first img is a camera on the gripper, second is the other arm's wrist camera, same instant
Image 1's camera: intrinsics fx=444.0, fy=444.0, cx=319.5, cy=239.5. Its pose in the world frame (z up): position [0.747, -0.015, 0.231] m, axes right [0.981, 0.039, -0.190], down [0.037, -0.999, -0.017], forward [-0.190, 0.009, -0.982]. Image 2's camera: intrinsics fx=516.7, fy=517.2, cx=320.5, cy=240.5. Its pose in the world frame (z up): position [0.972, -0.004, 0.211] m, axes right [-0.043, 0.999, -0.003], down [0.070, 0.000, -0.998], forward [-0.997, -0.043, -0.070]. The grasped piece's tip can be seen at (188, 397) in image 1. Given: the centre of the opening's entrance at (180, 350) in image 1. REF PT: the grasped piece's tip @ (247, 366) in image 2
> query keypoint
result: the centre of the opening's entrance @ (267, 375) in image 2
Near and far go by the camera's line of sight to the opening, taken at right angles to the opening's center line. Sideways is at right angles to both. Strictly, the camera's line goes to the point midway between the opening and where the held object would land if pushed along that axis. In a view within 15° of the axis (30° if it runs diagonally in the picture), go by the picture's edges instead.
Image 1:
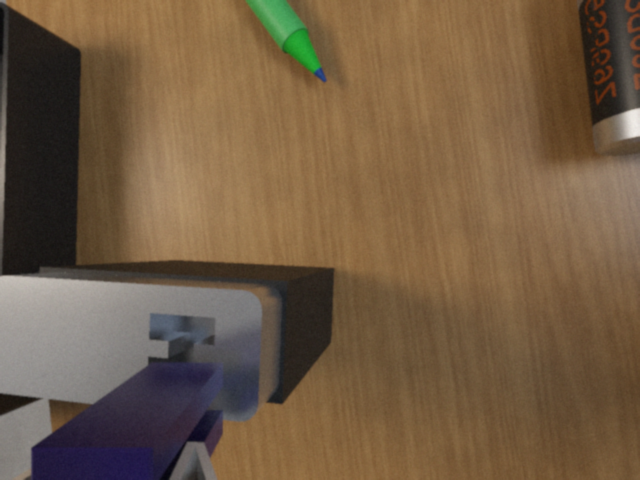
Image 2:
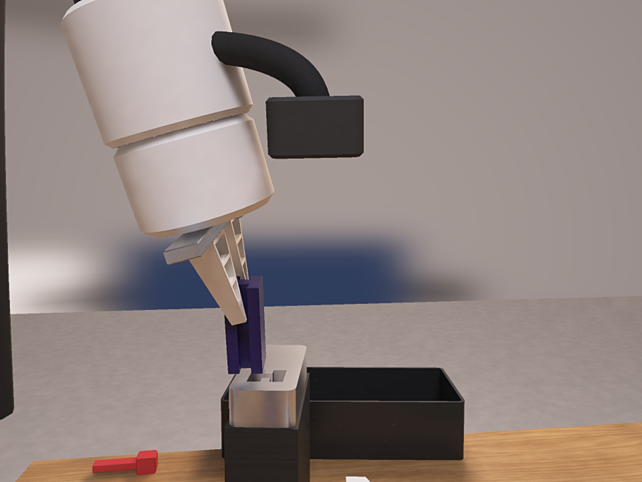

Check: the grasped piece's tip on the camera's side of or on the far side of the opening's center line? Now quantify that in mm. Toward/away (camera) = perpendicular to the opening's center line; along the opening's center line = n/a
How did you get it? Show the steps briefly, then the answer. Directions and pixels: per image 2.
Image 2: tip at (247, 366), opening at (267, 375)
Image 1: tip at (188, 397), opening at (180, 350)
Let g be the gap along the axis, d the offset away from image 2's camera, and s the offset to the right in image 2
s ≈ -10.8 mm
In image 2 it looks 5.6 mm out along the axis: 0.95 g + 0.32 d + 0.01 s = 5.6
In image 1 it looks 2.7 mm out along the axis: 0.51 g + 0.82 d - 0.26 s = 2.7
Solving: g = 7.7 mm, d = -4.9 mm
Answer: camera's side, 4.9 mm
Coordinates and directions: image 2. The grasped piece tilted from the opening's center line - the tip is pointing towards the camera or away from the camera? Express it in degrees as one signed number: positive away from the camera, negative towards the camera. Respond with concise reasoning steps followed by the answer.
If it were straight, the grasped piece would be seen about 73° from end-on
It's seen about 62° from end-on
Its rear end leans 73 - 62 = 11° towards the camera, so its tip points away from the camera
Answer: 11
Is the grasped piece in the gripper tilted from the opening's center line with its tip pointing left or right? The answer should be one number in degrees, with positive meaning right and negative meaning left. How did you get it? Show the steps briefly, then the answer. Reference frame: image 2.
Tip at (247, 366)
30 mm back along its center line: (245, 315)
If it were straight, that would be at (247, 312)
The difference has a component of 1.8 px left
At about 1.85 px/mm, that's 1.8 / 1.85 = 1.0 mm
Its rear end leans asin(1.0 / 30) = 2° that way, so its tip points right
Answer: 2
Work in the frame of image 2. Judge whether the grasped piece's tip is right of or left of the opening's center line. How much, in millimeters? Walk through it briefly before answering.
Tip at (247, 366), opening at (267, 375)
Gap along the axis ≈ 7.6 mm
Pushed straight in, it lands at (247, 379)
Its miss has a component of 19.4 px left
Scale that way ≈ 1.79 px/mm
Offset = 19.4 / 1.79 = 10.8 mm
Answer: left, 10.8 mm
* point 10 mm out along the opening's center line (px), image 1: (161, 359)
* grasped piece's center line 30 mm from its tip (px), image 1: (142, 450)
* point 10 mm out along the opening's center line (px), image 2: (267, 358)
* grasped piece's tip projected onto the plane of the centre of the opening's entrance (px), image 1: (201, 388)
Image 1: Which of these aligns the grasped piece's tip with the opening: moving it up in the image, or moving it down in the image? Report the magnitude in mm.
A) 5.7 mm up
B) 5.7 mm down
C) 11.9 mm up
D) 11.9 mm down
C
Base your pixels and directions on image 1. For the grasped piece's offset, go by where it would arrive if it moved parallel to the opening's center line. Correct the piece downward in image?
No
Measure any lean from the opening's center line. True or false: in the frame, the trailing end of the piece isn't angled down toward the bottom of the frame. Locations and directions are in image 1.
False
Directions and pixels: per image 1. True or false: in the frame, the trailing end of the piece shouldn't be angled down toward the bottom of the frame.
True
